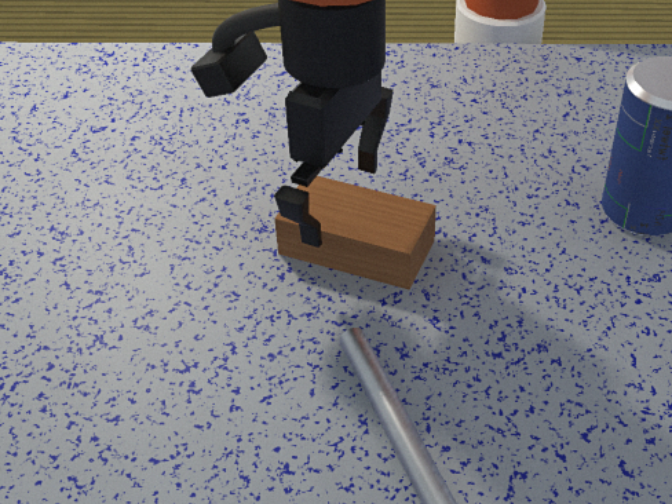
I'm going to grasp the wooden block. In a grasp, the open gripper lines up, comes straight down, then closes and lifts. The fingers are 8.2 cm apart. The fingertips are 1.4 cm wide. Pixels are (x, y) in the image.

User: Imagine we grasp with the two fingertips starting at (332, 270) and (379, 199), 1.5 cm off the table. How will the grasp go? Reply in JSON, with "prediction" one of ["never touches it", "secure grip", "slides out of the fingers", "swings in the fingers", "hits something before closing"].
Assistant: {"prediction": "secure grip"}
